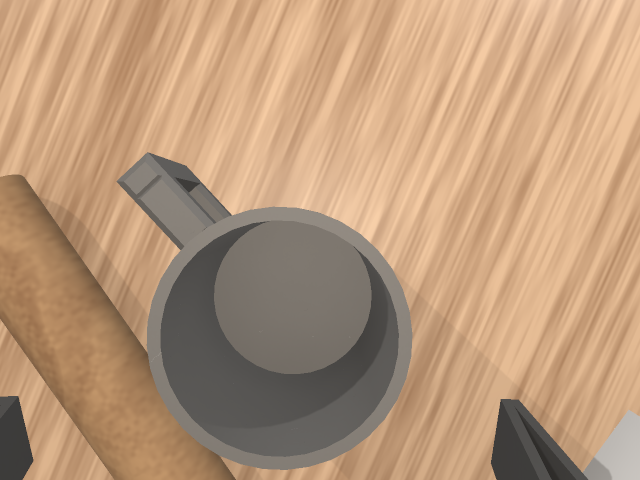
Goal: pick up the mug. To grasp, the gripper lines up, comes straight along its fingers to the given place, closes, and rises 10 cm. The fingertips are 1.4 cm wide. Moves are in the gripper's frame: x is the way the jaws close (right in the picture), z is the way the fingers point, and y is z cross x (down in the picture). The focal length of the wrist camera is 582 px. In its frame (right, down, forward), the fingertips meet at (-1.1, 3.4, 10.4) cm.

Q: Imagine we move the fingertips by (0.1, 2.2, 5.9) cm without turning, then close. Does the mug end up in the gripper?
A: Yes
